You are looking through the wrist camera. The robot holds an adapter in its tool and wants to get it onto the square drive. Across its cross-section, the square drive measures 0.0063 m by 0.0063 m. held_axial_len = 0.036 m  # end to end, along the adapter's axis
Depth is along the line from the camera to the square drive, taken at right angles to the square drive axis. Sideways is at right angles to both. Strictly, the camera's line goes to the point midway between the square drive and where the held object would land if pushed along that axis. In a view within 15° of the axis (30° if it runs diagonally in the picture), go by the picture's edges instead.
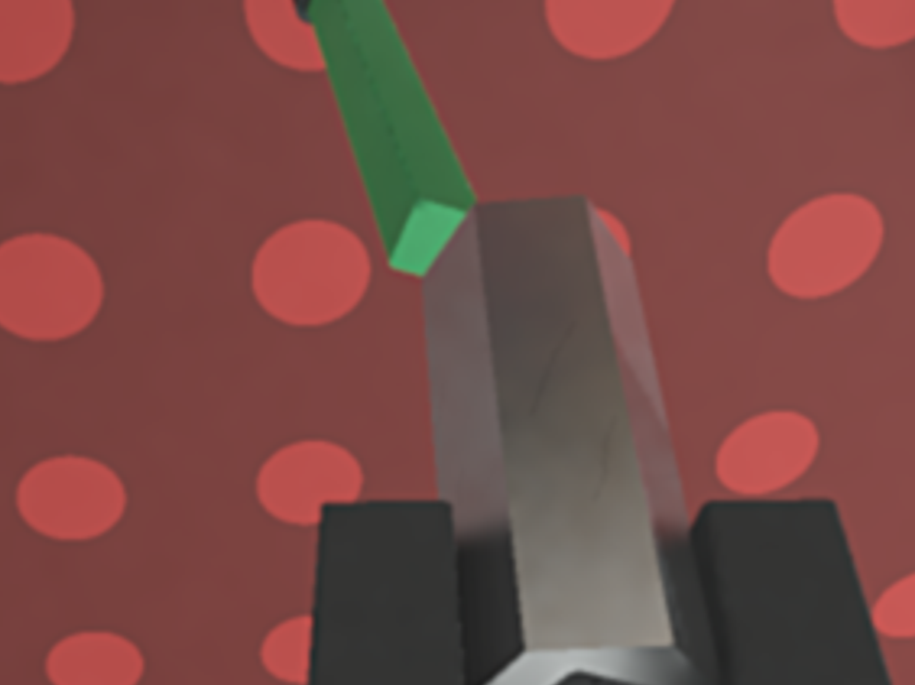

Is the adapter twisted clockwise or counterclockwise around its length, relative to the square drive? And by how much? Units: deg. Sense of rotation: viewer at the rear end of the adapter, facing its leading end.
clockwise, 4°
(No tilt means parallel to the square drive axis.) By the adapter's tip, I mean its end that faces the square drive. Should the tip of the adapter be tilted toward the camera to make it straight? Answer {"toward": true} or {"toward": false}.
{"toward": false}
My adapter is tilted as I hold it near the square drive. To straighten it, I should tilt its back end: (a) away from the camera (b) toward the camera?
b
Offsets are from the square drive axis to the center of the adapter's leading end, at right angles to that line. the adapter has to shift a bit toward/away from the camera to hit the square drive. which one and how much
away, 2.0 mm
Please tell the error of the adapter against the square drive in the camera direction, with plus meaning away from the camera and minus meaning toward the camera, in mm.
-2.0 mm
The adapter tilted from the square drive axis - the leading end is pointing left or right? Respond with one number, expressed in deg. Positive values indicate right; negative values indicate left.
+12
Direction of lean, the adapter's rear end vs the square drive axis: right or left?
left
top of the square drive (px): (437, 242)
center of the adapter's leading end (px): (525, 266)
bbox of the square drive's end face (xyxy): [388, 198, 488, 285]
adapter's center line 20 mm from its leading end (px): (557, 481)
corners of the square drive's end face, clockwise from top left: (417, 198), (488, 219), (457, 285), (388, 266)
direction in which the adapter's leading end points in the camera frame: [0.01, -0.79, 0.61]
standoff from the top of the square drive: 11.9 mm
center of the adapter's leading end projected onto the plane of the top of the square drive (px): (490, 194)
